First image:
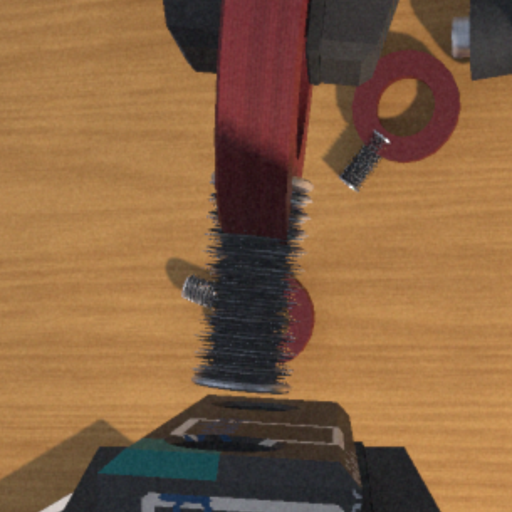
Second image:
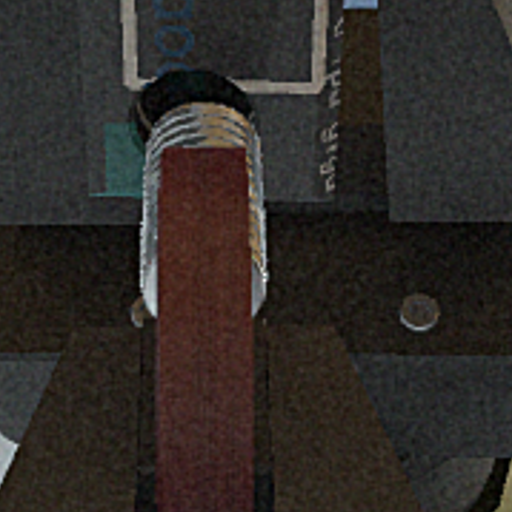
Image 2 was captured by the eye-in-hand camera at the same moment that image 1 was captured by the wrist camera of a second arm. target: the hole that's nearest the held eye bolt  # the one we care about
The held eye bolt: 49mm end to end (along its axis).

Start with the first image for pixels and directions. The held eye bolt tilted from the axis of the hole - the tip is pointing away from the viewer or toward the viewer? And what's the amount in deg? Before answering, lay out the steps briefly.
Tip at [240, 387]
30 mm back along its center line: [274, 61]
If it were straight, that would be at [257, 60]
The difference has a component of 0.4 px toward the viewer
At about 2.69 px/mm, that's 0.4 / 2.69 = 0.1 mm
Its tail end leans asin(0.1 / 30) = 0° that way
=> 0 degrees

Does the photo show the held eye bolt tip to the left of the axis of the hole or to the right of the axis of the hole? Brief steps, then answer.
Tip at [240, 387], hole at [225, 442]
Gap along the axis ≈ 5.2 mm
Pushed straight in, it lands at [238, 442]
Its miss has a component of 12.6 px to the right
Scale that way ≈ 10.47 px/mm
Offset = 12.6 / 10.47 = 1.2 mm
=> right

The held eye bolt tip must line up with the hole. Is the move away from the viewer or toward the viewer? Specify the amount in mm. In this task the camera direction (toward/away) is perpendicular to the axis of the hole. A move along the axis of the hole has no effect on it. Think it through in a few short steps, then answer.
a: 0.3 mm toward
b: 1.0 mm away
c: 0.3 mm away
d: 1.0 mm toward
The first image: tip at [240, 387], hole at [225, 442]
The second image: tip at [203, 146], hole at [193, 123]
Let g be the gap along the axis, d the offset away from the first image's camera, and s the offset to the right in the first image
s ≈ 1.2 mm
In the first image it looks 5.3 mm out along the axis: 0.99 g + 0.13 d = 5.3
In the second image it looks 1.9 mm out along the axis: 0.56 g - 0.82 d - 0.15 s = 1.9
Solving: g = 5.2 mm, d = 1.0 mm
=> d

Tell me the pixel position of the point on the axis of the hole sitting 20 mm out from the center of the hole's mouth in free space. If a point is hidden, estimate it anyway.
[235, 228]

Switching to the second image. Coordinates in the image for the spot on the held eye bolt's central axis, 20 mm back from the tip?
[203, 293]

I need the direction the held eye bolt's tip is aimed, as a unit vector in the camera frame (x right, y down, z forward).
[0.01, -0.63, 0.78]

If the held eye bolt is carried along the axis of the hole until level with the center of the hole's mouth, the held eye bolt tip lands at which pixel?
[206, 113]
